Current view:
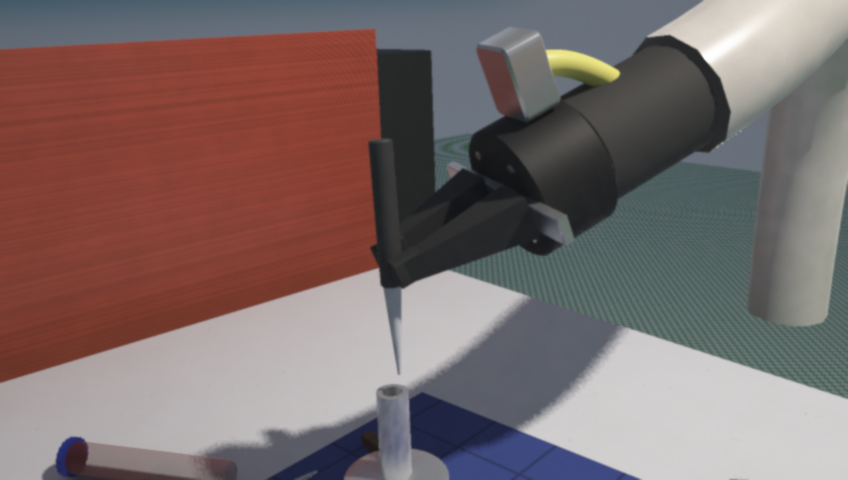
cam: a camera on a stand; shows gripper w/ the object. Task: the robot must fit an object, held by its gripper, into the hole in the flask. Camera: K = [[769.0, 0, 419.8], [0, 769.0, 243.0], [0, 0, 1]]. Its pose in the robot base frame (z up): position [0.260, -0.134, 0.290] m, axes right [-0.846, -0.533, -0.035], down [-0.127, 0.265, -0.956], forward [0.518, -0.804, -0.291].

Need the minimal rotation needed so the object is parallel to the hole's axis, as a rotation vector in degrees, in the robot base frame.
[-3, -4, 0]
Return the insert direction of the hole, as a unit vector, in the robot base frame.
[0.00, 0.00, -1.00]
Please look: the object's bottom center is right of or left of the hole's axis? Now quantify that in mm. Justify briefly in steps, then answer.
Bottom at x=399, y=374, hole at x=392, y=391
Gap along the axis ≈ 11.0 mm
Pushed straight in, it lands at x=400, y=392
Its miss has a component of 8.2 px right
Scale that way ≈ 1.82 px/mm
Offset = 8.2 / 1.82 = 4.5 mm
=> 4.5 mm right
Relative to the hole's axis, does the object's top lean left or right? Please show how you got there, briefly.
Bottom at x=399, y=374
50 mm back along its center line: x=392, y=286
If it were straight, that would be at x=395, y=288
The difference has a component of 3.2 px left
At about 1.89 px/mm, that's 3.2 / 1.89 = 1.7 mm
Its top leans asin(1.7 / 50) = 2° that way, so its bottom points right
=> Left
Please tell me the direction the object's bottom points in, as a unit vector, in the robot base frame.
[-0.07, 0.05, -1.00]
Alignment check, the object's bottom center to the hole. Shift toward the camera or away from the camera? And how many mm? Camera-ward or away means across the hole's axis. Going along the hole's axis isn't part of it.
1.7 mm away
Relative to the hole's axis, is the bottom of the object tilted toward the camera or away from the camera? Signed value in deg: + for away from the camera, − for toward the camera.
-5
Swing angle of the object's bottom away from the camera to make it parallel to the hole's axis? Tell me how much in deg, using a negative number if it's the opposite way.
+5
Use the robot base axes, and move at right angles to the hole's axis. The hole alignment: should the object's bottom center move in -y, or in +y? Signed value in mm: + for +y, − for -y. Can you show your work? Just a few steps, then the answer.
Move right ≈ -4.5 mm, along [-0.82, -0.58, 0.00]
Move away from the camera ≈ 1.7 mm, along [0.58, -0.82, 0.00]
y: -4.5 × -0.58 + 1.7 × -0.82 = 1.2 mm
=> +1.2
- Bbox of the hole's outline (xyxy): [381, 386, 402, 396]
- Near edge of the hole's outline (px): x=392, y=396
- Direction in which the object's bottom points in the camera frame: [0.07, 0.97, 0.21]
